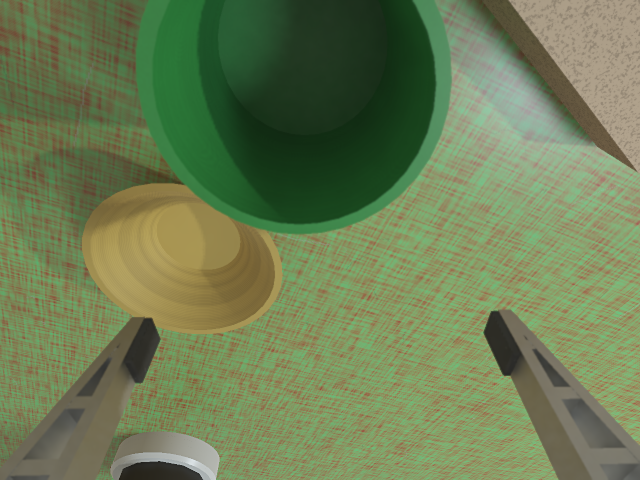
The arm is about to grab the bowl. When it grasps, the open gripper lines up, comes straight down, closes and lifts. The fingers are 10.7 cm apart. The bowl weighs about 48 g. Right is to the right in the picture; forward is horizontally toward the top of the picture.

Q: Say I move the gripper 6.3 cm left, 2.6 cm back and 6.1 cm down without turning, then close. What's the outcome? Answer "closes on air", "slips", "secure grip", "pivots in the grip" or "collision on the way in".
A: secure grip
